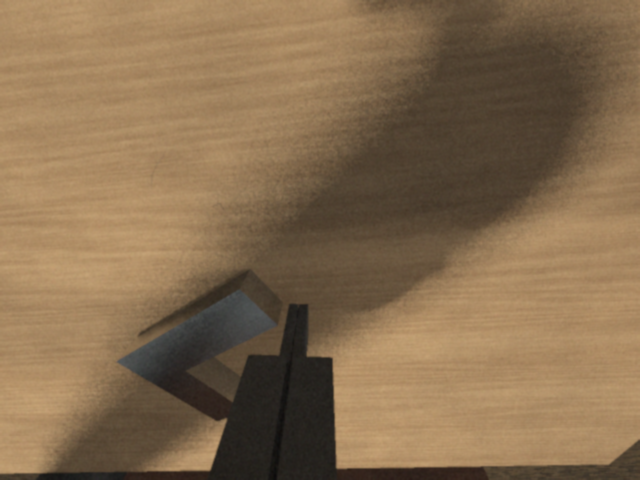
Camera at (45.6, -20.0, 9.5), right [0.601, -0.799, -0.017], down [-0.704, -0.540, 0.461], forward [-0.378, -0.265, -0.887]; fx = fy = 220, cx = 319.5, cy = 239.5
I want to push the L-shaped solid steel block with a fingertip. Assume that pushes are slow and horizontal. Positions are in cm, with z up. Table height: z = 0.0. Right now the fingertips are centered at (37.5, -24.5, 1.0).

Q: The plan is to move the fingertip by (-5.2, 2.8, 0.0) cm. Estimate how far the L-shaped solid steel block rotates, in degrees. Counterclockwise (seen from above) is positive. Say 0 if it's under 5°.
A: 16

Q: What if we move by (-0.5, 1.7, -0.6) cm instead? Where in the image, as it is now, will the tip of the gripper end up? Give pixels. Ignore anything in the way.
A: (269, 301)

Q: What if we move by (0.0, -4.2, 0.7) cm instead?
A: (361, 362)
